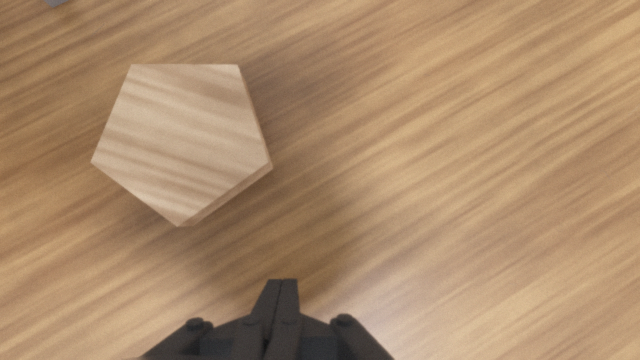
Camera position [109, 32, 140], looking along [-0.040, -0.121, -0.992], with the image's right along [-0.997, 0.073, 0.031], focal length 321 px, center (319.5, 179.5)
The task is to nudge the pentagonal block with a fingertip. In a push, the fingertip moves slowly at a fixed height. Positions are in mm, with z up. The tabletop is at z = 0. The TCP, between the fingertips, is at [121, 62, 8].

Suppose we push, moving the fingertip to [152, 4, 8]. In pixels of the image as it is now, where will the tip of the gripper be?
[201, 160]

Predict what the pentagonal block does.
It slides along with almost no turn.

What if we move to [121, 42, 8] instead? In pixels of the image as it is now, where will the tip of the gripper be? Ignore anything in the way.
[280, 248]
